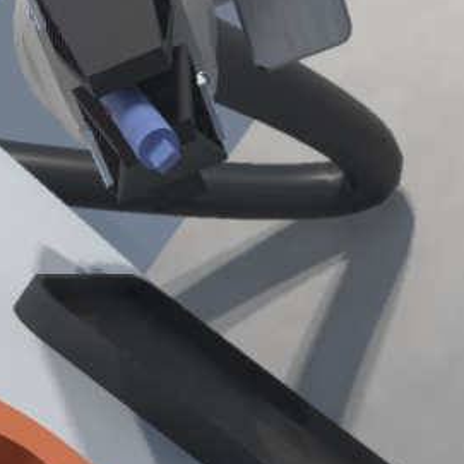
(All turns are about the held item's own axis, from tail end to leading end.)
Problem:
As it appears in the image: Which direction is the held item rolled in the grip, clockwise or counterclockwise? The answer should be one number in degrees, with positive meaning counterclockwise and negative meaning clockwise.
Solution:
23
